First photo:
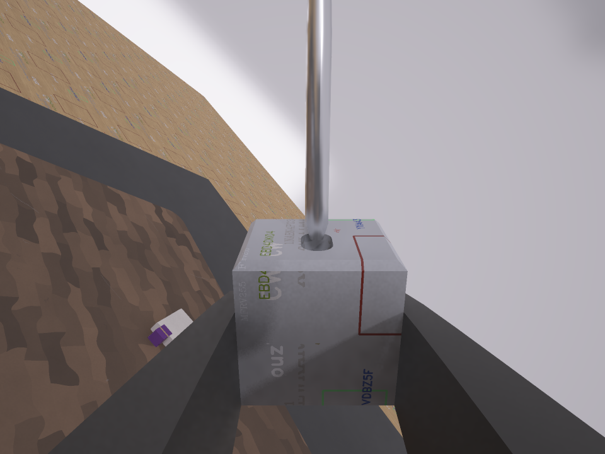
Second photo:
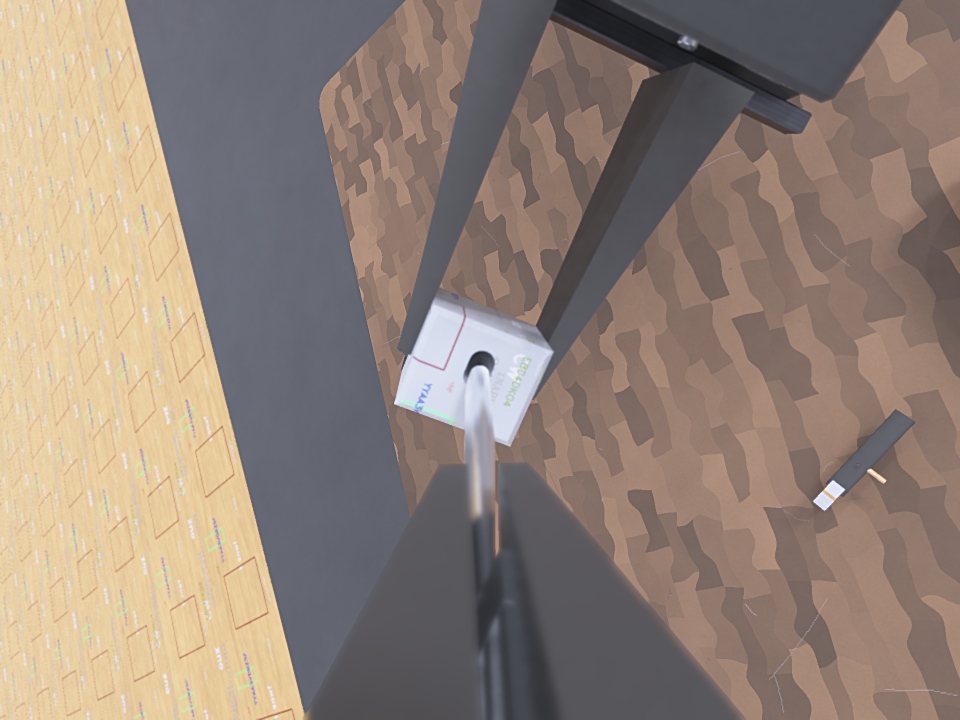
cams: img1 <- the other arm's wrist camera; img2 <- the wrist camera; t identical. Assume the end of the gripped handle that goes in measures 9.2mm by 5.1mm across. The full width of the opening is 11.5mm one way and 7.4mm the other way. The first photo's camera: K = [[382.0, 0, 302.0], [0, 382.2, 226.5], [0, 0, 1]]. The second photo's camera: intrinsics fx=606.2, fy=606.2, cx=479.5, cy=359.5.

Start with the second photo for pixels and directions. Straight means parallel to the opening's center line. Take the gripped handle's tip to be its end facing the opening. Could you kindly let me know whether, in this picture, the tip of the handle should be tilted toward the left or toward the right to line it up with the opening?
The tip should be tilted toward the left.
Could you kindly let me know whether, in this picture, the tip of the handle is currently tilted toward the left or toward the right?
The tip is tilted toward the right.
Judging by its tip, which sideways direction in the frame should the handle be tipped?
Left
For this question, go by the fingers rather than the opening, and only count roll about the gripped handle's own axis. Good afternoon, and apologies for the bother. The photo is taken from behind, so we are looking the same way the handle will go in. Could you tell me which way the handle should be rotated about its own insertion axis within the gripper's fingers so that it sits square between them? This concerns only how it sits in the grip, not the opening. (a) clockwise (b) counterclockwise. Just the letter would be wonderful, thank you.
b
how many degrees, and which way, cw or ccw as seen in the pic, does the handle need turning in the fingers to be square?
19.4° ccw
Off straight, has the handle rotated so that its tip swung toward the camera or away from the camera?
Toward the camera
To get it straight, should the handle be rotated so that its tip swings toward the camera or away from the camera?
Away from the camera
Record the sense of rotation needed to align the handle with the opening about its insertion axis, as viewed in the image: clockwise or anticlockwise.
clockwise
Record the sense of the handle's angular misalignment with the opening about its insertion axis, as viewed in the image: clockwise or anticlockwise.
anticlockwise
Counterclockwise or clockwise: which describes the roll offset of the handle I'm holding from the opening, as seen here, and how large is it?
Counterclockwise, 3.6°.
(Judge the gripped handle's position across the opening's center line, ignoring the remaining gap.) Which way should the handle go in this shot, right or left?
It should go right.
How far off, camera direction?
1.5 mm too far from the camera.
